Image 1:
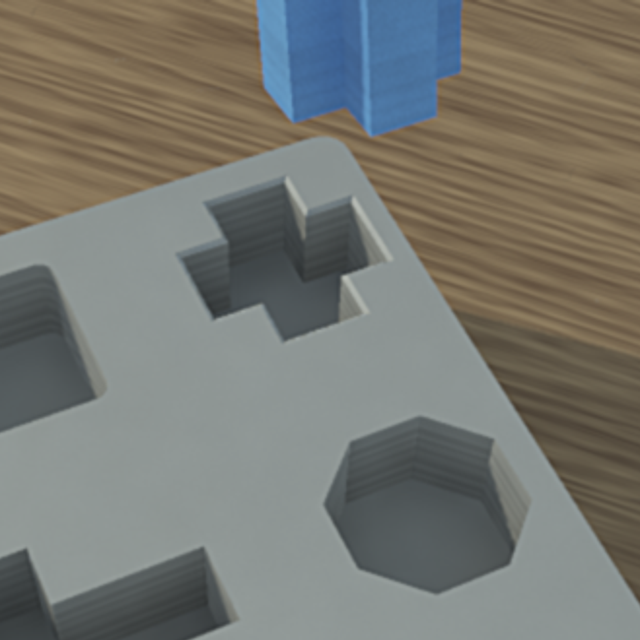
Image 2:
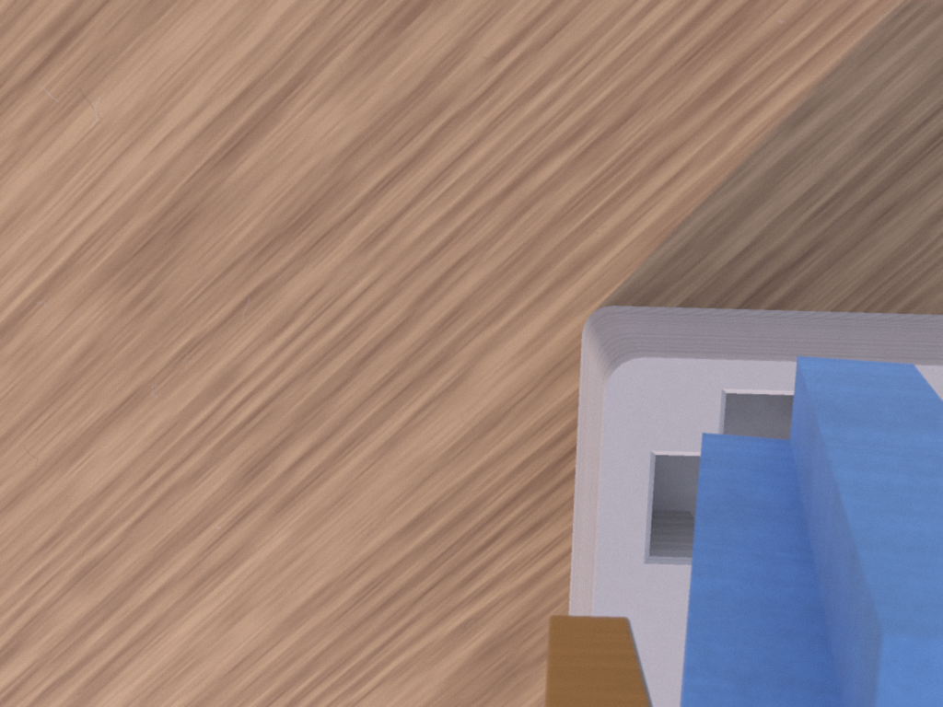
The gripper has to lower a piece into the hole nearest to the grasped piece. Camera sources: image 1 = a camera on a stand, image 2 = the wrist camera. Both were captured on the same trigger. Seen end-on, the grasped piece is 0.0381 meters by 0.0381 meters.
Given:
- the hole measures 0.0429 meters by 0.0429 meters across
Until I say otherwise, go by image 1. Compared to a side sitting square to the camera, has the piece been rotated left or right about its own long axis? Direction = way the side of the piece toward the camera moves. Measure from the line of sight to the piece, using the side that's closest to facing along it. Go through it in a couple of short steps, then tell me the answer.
Across its leading end, its midline runs from (278, 105) to (443, 55)
Square to the camera, that would run from (270, 83) to (454, 76)
So it's rolled about 25° right
=> right
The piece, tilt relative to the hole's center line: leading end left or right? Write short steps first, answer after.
Leading end at (362, 80)
10 mm back along its center line: (361, 37)
If it were straight, that would be at (365, 43)
The difference has a component of 4.1 px left
At about 4.93 px/mm, that's 4.1 / 4.93 = 0.8 mm
Its tail end leans asin(0.8 / 10) = 5° that way, so its leading end points right
=> right
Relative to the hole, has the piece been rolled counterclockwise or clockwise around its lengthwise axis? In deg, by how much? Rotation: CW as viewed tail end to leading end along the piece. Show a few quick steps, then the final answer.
Across its leading end, its midline runs from (278, 105) to (443, 55)
Matched to the hole, that would run from (278, 105) to (443, 55)
So it's rolled about 0°
=> 0°
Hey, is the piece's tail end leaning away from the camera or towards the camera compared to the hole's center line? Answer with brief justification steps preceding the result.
If it were straight, the piece would be seen about 46° from end-on
It's seen about 57° from end-on
Its tail end leans 57 - 46 = 11° away from the camera, so its leading end points towards the camera
=> away
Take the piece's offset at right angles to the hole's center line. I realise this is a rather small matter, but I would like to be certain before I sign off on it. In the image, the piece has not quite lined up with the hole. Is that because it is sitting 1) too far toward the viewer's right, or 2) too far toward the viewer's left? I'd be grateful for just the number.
1
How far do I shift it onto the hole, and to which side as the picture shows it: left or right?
15.3 mm to the left
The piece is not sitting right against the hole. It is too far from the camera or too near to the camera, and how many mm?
Too far from the camera, by 11.3 mm.
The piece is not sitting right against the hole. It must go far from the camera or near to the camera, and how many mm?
Near to the camera, by 11.3 mm.
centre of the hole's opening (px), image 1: (284, 256)
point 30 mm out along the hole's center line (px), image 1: (286, 164)
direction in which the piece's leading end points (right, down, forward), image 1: [0.03, 0.69, 0.72]
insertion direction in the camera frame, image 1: [-0.05, 0.54, 0.84]
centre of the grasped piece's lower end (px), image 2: (841, 496)
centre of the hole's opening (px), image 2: (772, 511)
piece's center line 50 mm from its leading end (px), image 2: (894, 668)
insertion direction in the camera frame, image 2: [0.02, -0.21, 0.98]
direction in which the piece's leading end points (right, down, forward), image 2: [0.22, -0.20, 0.96]
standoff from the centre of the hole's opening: 44.2 mm
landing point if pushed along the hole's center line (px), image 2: (763, 410)
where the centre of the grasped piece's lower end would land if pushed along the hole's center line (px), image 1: (352, 221)
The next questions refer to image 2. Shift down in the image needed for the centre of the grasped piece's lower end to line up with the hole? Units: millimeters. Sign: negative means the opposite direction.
+18.8
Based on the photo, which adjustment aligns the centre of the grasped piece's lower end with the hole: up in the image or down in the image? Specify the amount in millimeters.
down, 18.8 mm
